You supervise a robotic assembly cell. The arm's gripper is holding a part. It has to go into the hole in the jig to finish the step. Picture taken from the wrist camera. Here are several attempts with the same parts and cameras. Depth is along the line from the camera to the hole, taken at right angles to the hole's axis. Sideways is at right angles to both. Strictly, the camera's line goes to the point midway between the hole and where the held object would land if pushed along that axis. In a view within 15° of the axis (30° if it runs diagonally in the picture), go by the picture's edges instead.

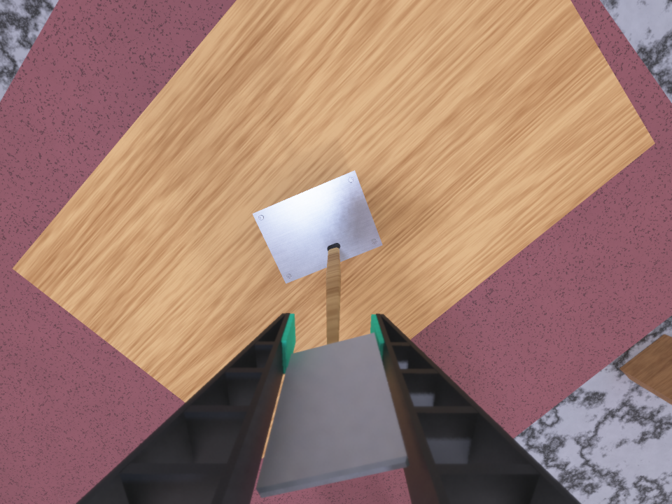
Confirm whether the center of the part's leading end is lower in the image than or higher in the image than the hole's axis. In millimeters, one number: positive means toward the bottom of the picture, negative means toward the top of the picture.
1

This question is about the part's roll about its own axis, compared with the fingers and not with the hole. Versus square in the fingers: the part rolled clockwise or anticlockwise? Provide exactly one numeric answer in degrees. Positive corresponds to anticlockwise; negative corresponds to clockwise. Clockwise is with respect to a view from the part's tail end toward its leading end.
17.0

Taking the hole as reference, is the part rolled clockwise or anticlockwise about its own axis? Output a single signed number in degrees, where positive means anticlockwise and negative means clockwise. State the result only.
-5.8

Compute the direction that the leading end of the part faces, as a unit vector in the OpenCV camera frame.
[-0.01, -0.28, 0.96]

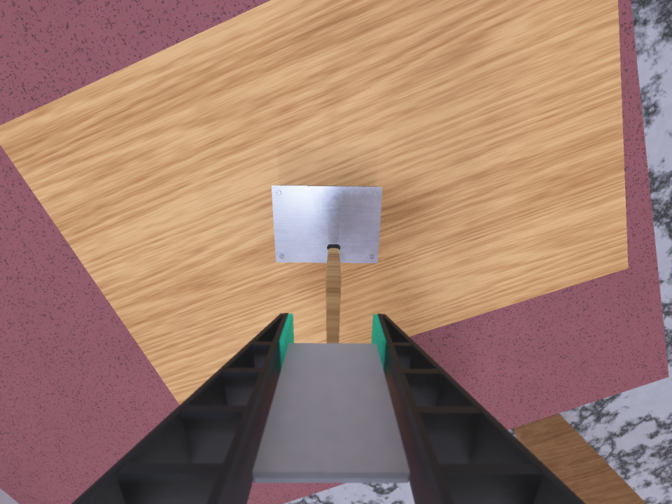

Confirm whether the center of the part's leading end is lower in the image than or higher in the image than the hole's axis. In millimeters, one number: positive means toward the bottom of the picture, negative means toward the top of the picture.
0

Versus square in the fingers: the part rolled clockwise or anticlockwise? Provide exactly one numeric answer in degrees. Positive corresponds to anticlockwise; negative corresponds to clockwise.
0.0

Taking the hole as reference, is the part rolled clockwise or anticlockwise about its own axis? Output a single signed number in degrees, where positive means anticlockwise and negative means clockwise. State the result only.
0.0

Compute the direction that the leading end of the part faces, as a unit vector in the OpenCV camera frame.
[-0.01, -0.28, 0.96]

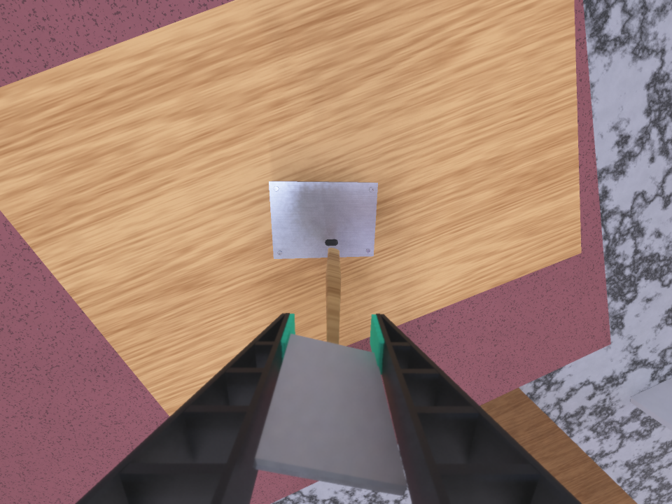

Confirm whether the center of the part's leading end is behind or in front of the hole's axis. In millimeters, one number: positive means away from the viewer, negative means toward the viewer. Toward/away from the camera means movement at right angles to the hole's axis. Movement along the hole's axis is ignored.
3

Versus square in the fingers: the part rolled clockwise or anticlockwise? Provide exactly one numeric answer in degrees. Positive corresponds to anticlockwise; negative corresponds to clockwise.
-14.4

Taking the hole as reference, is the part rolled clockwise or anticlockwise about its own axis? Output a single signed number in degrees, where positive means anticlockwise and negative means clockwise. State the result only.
-14.4

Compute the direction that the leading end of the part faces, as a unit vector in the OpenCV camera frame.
[-0.01, -0.28, 0.96]

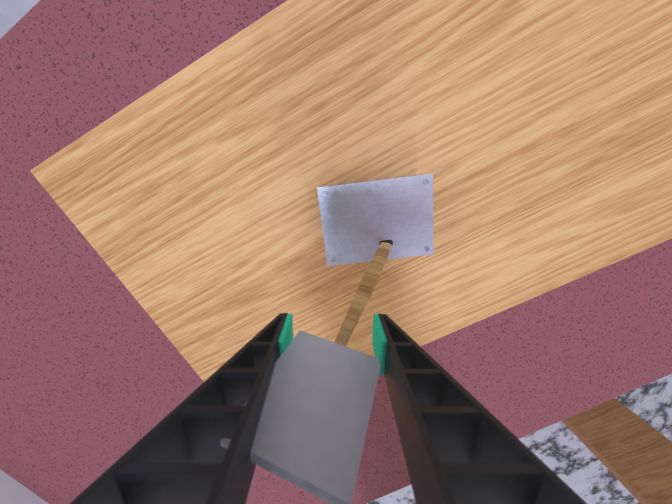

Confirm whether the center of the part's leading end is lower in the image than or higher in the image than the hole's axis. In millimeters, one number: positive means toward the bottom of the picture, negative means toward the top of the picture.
-1

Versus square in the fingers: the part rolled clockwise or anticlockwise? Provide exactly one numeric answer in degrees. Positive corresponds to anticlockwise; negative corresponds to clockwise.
-7.6

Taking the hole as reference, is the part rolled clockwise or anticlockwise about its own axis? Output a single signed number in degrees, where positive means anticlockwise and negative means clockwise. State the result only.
-15.6

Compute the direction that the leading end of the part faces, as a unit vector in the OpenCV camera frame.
[0.32, -0.31, 0.89]

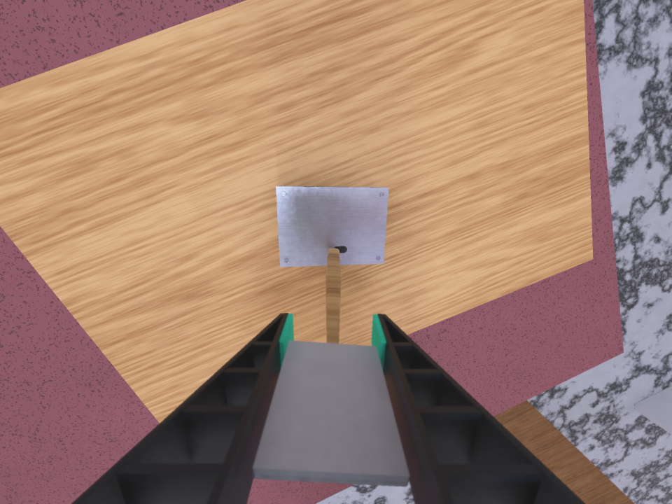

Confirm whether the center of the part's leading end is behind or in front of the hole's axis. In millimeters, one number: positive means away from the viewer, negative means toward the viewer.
-3

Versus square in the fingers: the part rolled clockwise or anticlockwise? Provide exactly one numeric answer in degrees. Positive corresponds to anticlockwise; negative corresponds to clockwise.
-4.1

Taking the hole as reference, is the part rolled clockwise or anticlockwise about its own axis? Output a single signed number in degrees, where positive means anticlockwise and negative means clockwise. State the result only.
-4.1

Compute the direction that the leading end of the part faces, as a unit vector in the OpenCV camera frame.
[-0.01, -0.28, 0.96]
